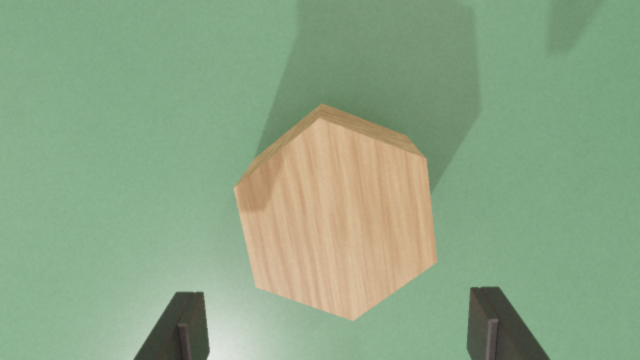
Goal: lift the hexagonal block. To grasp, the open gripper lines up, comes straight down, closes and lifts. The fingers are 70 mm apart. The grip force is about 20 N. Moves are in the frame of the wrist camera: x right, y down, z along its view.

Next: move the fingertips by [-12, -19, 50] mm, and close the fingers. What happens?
A finger hits the hexagonal block on the way in.
